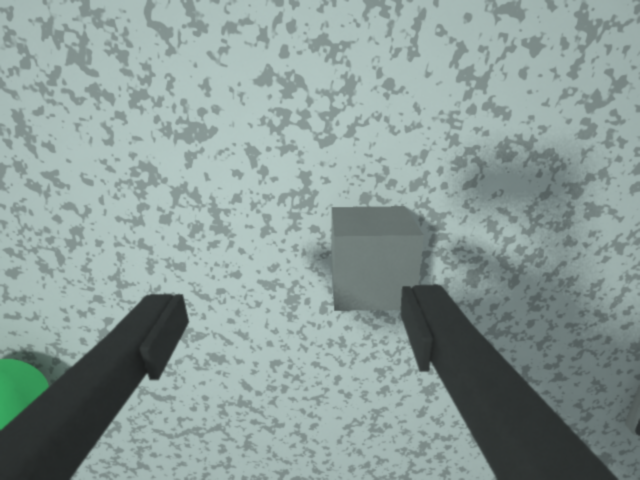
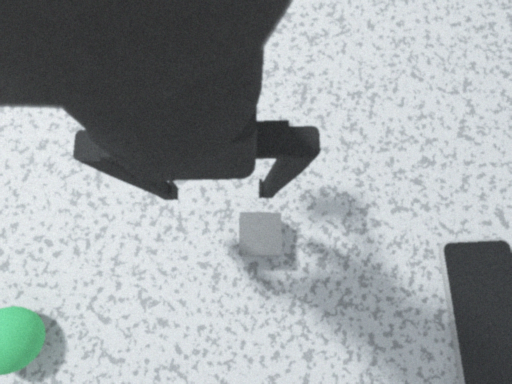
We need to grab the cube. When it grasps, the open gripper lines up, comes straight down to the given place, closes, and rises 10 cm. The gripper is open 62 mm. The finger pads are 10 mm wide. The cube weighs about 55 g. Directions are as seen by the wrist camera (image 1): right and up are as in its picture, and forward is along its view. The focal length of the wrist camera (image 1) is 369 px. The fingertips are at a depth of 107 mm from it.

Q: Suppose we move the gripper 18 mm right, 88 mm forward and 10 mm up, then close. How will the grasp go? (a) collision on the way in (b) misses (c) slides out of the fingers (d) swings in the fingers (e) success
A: a

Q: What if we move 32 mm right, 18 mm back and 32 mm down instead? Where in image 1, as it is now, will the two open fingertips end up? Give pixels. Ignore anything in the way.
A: (293, 455) and (552, 447)

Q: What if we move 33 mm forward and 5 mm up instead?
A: (218, 279) and (381, 273)
